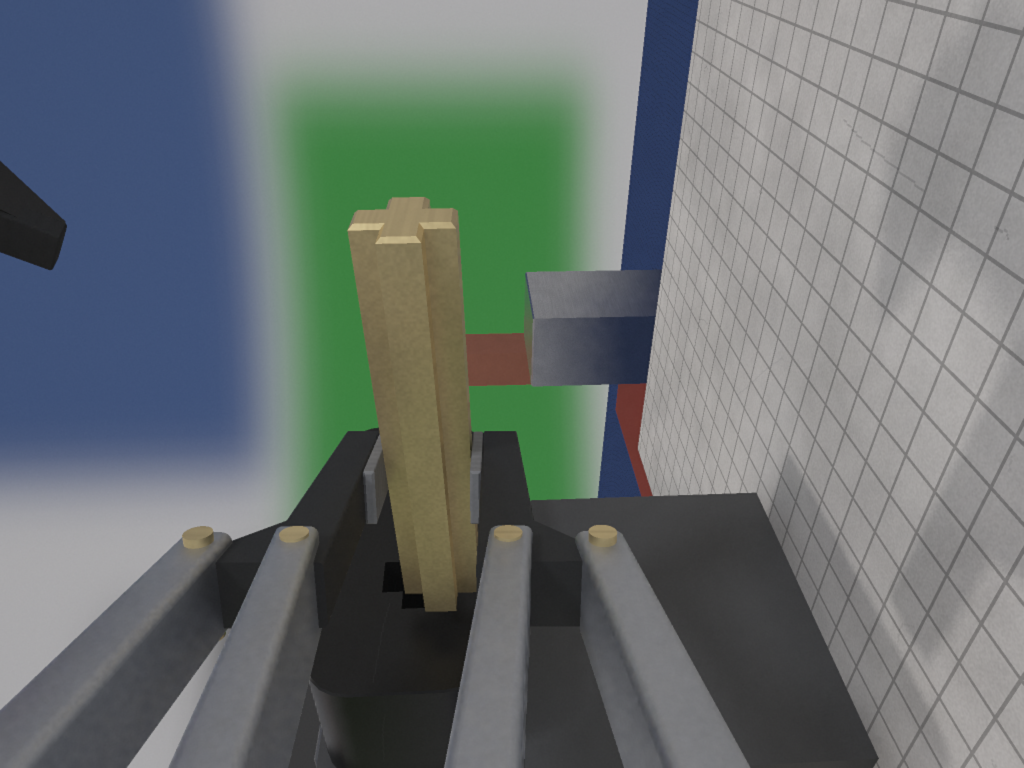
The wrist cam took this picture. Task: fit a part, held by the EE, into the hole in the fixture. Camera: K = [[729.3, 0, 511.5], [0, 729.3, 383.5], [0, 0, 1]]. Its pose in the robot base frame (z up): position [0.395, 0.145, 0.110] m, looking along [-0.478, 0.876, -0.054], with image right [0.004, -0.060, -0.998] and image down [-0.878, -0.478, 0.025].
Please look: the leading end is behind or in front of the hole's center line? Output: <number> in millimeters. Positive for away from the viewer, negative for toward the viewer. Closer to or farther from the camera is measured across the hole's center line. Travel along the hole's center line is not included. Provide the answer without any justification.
-10.5
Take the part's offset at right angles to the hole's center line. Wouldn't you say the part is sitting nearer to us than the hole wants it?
Yes
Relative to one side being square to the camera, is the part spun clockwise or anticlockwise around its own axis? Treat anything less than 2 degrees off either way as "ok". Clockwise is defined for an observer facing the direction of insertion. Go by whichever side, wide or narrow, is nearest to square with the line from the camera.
Clockwise
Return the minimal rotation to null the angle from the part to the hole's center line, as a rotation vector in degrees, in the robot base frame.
[0, 1, 0]
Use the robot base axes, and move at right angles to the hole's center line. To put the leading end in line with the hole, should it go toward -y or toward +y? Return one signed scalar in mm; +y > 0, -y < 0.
9.8
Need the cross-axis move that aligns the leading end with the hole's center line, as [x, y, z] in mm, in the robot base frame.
[1.4, 9.8, 6.3]
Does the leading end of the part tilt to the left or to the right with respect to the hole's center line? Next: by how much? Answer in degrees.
1 degree right
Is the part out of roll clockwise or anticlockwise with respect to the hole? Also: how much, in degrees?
2 degrees clockwise
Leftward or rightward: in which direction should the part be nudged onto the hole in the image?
Leftward
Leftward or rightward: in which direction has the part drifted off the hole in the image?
Rightward
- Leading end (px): (443, 582)
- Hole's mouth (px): (422, 575)
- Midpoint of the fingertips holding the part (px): (432, 454)
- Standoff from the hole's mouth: 9.0 mm
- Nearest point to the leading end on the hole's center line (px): (420, 553)
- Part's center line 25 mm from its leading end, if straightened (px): (438, 515)
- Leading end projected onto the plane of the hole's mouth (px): (444, 604)
